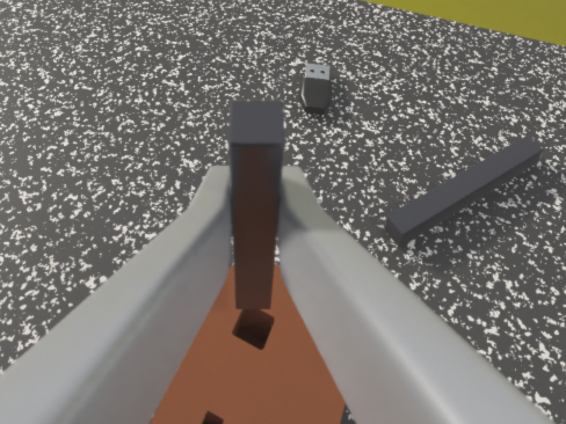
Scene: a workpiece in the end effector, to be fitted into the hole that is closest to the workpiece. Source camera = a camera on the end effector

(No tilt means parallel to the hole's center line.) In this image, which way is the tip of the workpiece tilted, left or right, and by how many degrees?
Right, 5.6 degrees
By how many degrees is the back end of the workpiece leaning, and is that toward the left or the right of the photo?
5.6°, toward the left.
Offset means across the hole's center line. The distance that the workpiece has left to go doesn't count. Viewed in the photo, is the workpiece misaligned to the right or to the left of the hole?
Left
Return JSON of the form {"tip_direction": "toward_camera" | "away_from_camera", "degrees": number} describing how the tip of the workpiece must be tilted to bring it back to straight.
{"tip_direction": "toward_camera", "degrees": 9.1}
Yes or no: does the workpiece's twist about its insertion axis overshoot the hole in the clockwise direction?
No
